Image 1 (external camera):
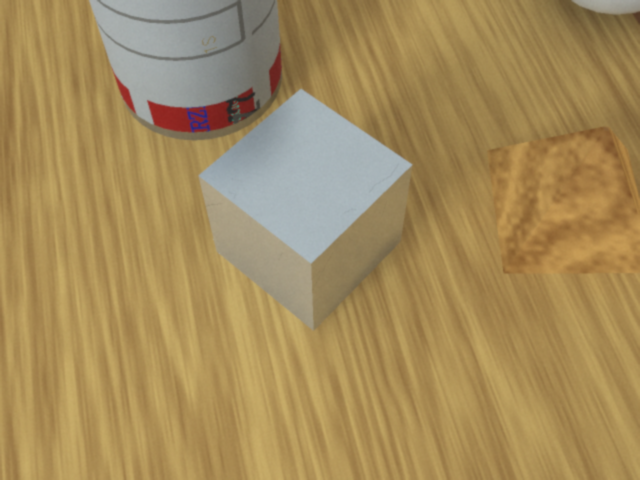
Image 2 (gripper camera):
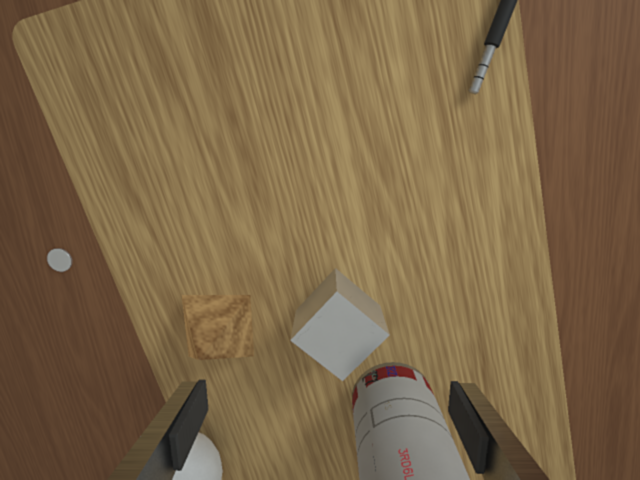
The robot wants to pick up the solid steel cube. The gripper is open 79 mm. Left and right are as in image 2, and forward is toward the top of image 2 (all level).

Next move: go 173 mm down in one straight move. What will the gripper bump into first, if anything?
The table
